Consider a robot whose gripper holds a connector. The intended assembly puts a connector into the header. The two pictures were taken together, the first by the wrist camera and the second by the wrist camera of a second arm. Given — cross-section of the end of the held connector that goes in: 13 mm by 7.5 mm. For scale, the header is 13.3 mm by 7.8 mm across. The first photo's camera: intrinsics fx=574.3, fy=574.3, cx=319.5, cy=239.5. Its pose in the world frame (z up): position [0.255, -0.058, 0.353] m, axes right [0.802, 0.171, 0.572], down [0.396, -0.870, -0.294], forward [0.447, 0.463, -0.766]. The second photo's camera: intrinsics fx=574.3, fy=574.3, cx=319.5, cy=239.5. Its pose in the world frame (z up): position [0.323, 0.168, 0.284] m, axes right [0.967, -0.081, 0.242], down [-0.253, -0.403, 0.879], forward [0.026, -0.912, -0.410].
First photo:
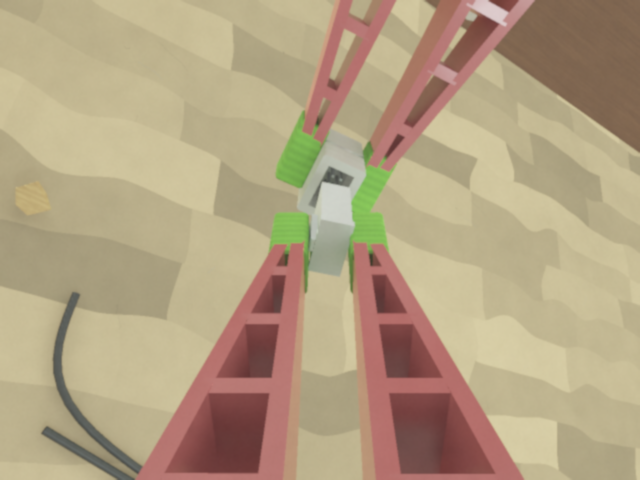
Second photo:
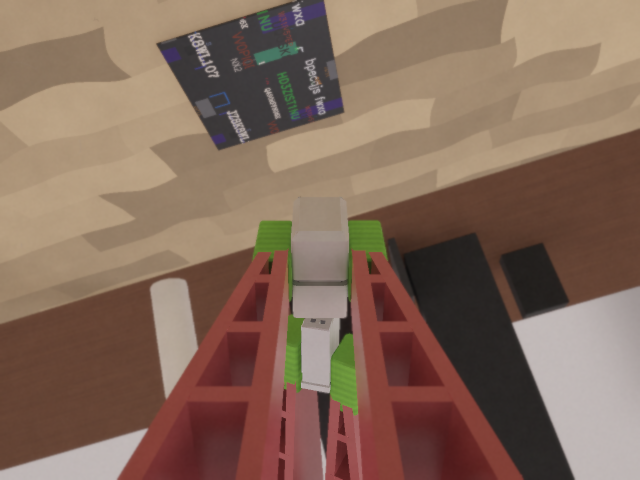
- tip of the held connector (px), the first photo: (330, 205)
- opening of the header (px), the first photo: (330, 191)
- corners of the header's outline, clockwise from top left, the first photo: (328, 165), (354, 177), (332, 215), (307, 205)
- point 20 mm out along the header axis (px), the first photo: (331, 226)
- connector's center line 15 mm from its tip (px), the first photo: (330, 233)
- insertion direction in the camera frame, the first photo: [0.01, -0.51, 0.86]
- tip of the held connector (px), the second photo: (321, 312)
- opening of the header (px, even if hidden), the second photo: (320, 293)
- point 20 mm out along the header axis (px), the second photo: (320, 350)
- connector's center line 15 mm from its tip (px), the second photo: (321, 353)
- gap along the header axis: 0.7 cm
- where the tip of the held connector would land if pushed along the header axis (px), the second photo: (321, 291)
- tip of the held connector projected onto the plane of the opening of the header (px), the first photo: (330, 194)
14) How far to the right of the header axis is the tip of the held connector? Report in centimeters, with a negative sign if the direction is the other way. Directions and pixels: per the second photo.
0.0
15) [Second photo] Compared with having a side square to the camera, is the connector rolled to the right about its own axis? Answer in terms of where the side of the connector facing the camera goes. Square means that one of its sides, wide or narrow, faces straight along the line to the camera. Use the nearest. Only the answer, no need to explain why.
no
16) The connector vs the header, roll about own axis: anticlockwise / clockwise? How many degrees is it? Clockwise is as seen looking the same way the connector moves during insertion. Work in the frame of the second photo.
anticlockwise, 13°
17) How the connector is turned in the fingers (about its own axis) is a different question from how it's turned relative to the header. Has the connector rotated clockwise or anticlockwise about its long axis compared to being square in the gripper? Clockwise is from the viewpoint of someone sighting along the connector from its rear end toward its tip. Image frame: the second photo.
clockwise
